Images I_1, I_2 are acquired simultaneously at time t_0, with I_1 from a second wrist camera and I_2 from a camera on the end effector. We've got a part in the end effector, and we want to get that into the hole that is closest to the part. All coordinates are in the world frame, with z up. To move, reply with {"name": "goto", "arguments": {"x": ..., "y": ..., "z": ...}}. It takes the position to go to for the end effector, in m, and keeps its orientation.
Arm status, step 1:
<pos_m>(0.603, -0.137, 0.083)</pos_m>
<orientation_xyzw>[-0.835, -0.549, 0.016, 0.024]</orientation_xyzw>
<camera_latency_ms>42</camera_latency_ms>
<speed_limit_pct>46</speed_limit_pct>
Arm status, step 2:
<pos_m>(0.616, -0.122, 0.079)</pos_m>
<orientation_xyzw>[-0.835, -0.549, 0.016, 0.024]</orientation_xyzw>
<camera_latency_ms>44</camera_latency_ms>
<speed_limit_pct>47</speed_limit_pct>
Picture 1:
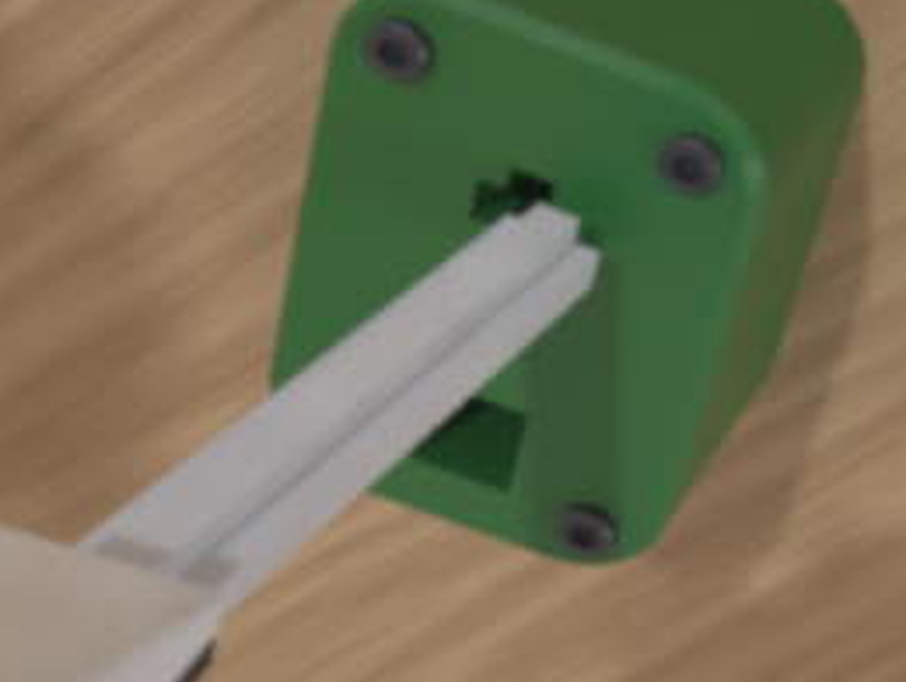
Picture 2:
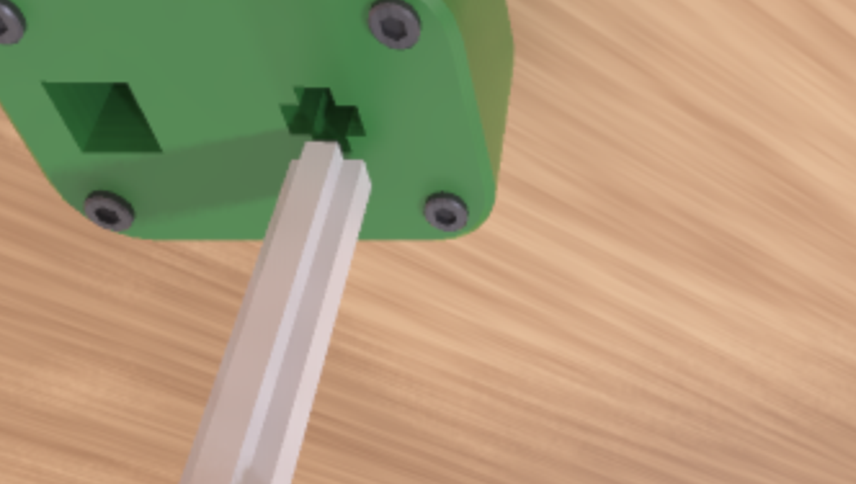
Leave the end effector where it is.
{"name": "goto", "arguments": {"x": 0.616, "y": -0.122, "z": 0.079}}

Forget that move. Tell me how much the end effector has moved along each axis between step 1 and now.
(0.013, 0.015, -0.004)
